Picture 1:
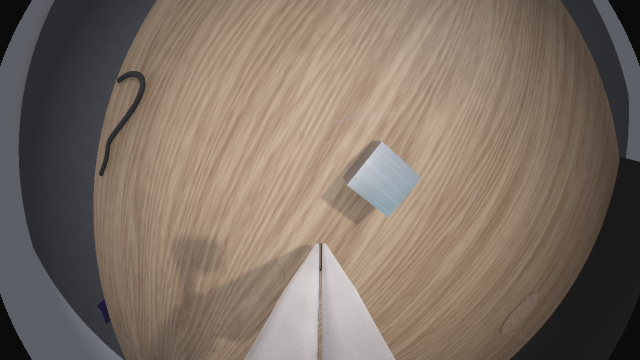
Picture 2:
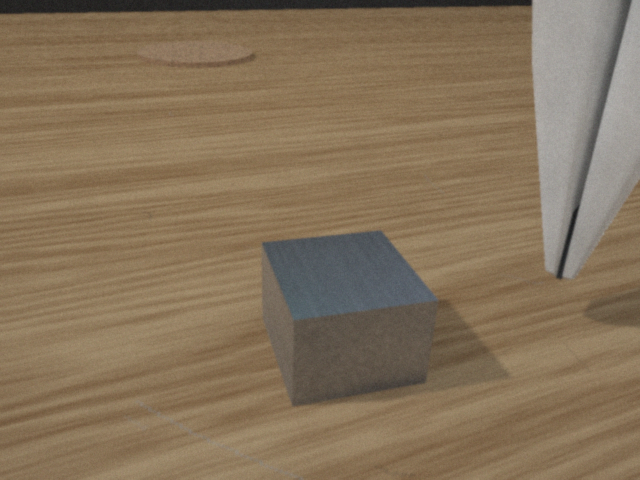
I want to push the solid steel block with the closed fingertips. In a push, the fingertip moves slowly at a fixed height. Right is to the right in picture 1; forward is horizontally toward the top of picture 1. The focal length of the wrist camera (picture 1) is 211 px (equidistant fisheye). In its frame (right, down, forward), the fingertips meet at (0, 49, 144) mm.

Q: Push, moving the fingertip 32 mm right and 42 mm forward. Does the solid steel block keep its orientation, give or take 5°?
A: Yes.

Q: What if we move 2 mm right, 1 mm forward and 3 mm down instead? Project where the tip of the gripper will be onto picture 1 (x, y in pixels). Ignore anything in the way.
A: (323, 246)

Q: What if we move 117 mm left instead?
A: (179, 238)

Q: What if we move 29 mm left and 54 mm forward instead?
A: (274, 173)
